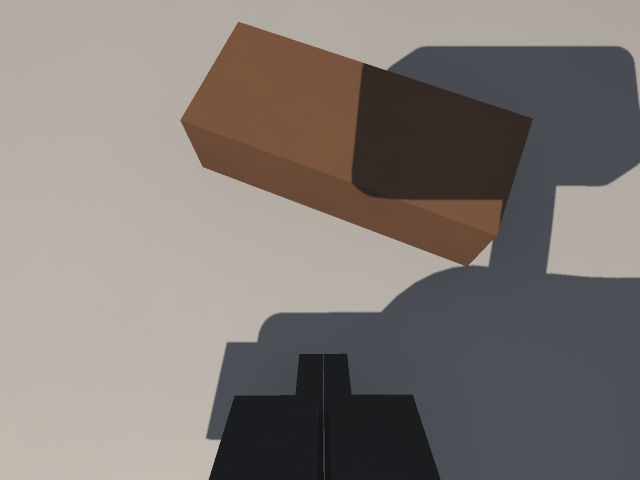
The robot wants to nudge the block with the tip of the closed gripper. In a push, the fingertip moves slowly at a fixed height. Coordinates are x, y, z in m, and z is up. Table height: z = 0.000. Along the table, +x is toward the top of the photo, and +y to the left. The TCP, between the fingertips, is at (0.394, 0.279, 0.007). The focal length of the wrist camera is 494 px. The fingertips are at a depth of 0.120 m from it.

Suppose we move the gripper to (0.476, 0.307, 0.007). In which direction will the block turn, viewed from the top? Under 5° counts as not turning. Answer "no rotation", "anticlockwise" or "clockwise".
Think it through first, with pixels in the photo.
The push goes from (323, 388) to (228, 103).
In the photo, it goes mostly up.
The center of mass is at (353, 144). Projected to the push's height, it's at (352, 155).
The push's line passes left of the center of mass.
Pushing up, left of the center of mass, turns it clockwise.
Answer: clockwise
